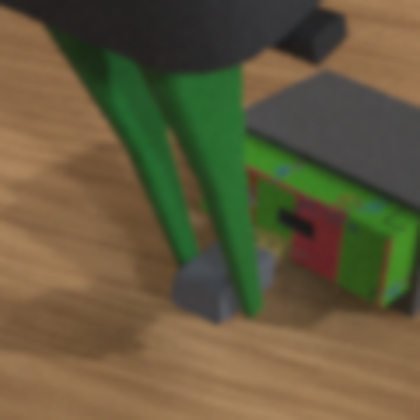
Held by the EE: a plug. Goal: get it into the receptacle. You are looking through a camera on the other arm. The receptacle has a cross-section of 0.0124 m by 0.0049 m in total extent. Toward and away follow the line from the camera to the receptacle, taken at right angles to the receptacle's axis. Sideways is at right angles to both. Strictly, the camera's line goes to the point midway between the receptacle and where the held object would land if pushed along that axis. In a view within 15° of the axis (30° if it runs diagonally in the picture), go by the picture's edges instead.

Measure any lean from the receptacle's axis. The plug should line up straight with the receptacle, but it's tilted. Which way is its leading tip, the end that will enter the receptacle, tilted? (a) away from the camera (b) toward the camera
a
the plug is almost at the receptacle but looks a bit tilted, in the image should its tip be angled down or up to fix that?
its tip should be angled down.
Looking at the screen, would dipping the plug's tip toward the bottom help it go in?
Yes
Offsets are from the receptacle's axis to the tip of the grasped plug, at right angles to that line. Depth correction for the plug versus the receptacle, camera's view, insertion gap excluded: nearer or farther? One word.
nearer
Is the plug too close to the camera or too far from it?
Too far
